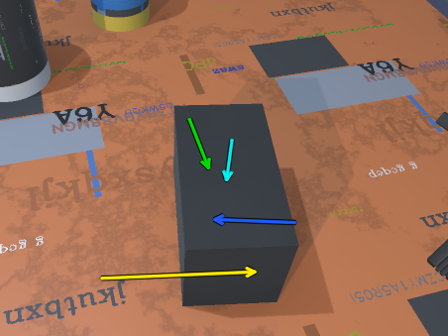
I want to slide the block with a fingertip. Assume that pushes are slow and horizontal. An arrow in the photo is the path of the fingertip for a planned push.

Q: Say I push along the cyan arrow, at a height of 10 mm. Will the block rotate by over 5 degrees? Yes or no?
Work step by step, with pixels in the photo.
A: The push goes from [231, 139] to [226, 179].
In the photo, it goes mostly down.
The center of mass is at [224, 201]. Projected to the push's height, it's at [221, 220].
The push's line passes through the center of mass.
Pushing down, through the center of mass, slides it with almost no turn.
Answer: No
